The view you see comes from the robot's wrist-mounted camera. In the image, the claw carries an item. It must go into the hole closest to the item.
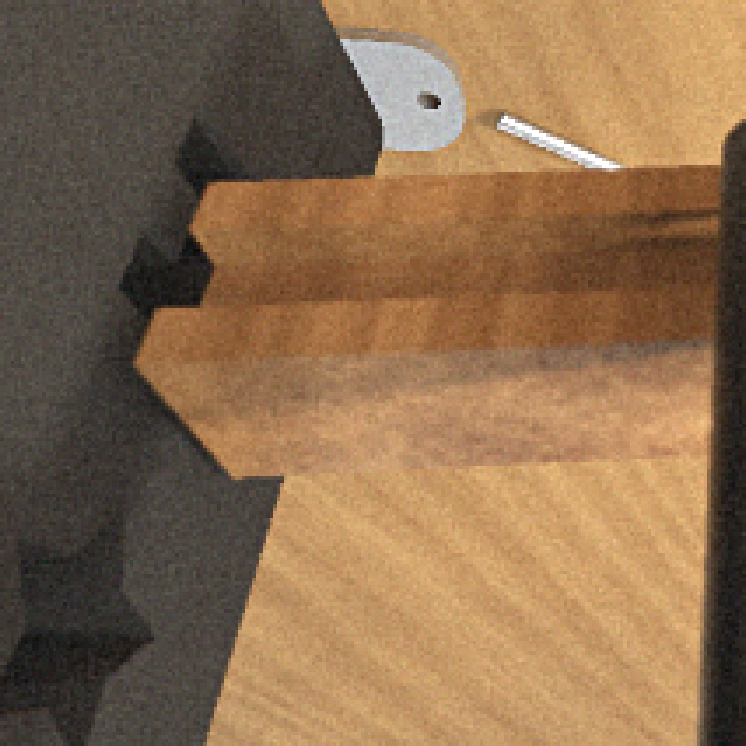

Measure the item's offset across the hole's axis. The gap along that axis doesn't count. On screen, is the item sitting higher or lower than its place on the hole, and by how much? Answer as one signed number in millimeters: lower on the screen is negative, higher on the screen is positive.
-6.6 mm
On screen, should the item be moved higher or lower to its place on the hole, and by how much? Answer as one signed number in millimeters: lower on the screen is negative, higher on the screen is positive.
+6.6 mm
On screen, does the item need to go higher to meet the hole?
Yes
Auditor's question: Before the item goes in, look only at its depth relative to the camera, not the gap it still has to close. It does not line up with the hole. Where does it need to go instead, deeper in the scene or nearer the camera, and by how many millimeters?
Deeper in the scene, 4.6 mm
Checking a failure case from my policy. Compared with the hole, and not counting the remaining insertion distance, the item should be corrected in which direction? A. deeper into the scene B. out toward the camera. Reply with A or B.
A
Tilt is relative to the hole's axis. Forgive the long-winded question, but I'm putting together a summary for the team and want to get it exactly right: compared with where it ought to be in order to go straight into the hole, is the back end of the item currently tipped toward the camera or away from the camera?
Away
